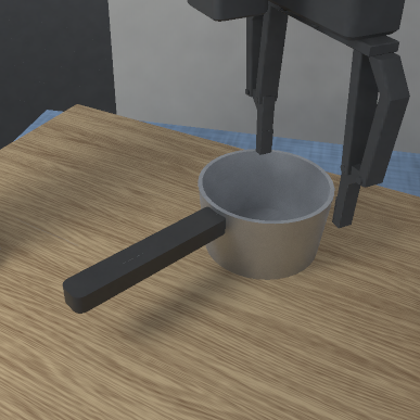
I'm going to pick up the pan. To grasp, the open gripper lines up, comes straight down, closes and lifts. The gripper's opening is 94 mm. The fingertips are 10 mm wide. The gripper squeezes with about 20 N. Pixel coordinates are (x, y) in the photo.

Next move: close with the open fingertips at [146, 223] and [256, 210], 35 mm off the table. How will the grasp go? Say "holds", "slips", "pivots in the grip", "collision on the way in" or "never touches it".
holds
